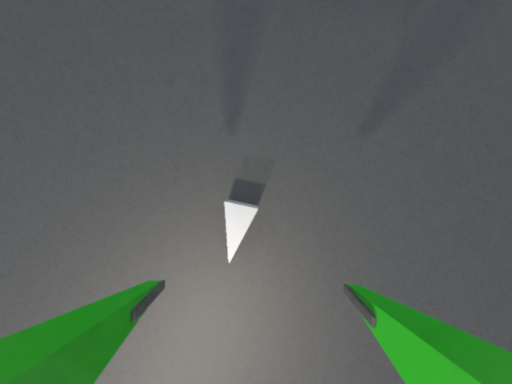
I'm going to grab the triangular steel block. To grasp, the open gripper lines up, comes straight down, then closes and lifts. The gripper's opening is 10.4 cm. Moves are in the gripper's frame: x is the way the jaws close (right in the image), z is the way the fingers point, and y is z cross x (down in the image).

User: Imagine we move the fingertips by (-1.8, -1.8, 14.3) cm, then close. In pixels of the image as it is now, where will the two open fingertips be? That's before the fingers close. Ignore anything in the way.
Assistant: (194, 219) and (285, 221)

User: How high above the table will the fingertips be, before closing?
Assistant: 1.3 cm

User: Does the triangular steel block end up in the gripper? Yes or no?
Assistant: Yes

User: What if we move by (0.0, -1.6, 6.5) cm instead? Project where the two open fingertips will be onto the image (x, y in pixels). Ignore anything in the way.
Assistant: (193, 234) and (317, 237)

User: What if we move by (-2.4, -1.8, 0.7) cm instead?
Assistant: (130, 248) and (300, 252)
